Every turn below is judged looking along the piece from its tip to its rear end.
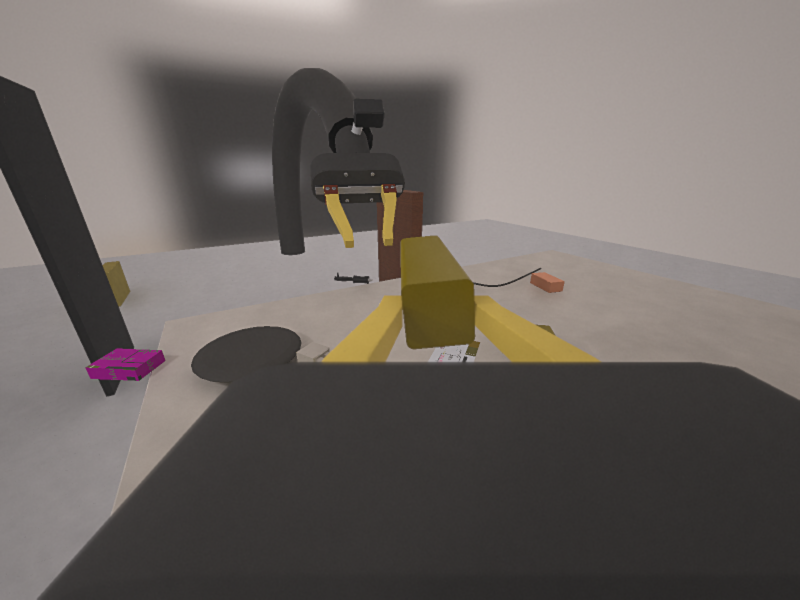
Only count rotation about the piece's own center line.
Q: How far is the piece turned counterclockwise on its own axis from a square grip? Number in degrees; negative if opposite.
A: -6
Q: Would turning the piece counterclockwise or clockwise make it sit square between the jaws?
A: counterclockwise
